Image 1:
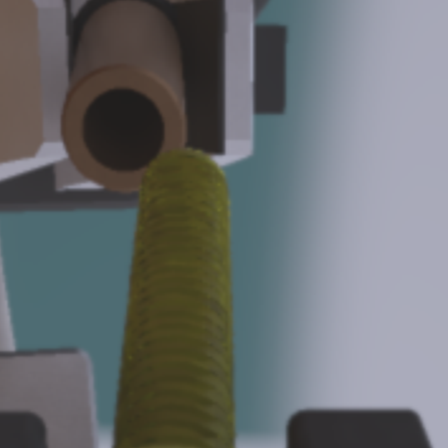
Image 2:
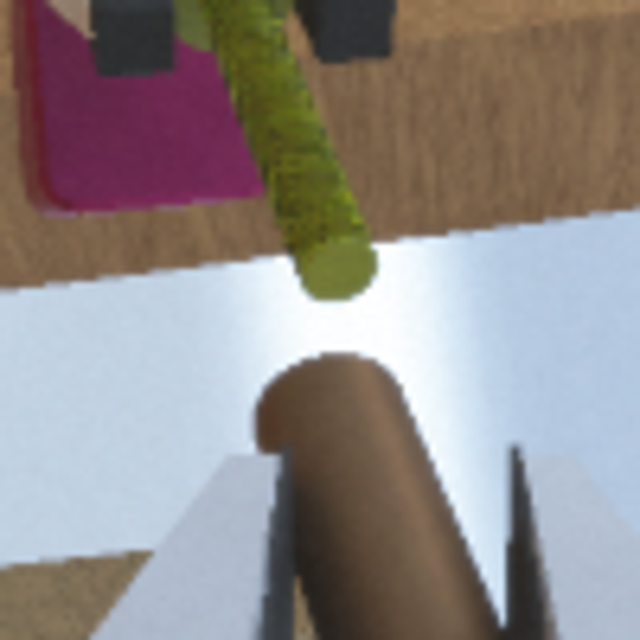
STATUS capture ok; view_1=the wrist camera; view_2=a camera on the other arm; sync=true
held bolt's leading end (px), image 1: (184, 189)
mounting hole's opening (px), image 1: (123, 130)
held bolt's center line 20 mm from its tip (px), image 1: (180, 302)
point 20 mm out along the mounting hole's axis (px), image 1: (118, 192)
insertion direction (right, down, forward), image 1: [-0.06, -0.54, 0.84]
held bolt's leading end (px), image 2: (340, 274)
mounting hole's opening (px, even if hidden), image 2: (327, 412)
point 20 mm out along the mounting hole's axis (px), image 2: (280, 280)
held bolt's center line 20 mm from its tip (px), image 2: (290, 147)
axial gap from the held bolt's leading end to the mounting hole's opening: 2.11 cm
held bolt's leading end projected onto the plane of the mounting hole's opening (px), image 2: (396, 411)
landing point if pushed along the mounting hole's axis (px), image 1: (180, 124)
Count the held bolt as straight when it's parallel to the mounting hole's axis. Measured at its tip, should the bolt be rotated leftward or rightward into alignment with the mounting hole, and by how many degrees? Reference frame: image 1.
Leftward, 2°
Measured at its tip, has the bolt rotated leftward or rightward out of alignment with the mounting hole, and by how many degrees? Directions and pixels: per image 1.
Rightward, 2°
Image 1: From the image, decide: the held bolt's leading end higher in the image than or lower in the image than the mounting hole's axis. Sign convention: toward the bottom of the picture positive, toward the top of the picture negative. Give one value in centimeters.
-0.05
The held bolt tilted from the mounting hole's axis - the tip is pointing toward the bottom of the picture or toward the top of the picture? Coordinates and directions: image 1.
up
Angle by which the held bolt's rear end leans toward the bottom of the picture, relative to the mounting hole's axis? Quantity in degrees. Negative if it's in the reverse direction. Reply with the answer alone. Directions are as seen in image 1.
6
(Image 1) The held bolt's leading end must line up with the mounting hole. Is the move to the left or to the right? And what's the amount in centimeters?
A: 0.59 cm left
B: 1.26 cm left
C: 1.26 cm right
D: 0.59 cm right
A
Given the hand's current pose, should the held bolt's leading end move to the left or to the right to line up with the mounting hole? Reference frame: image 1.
left
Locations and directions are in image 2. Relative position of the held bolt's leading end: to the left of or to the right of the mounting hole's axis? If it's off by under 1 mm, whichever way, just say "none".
right
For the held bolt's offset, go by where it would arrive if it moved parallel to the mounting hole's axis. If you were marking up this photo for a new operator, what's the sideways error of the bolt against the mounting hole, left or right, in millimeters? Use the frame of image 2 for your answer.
Right, 5.3 mm
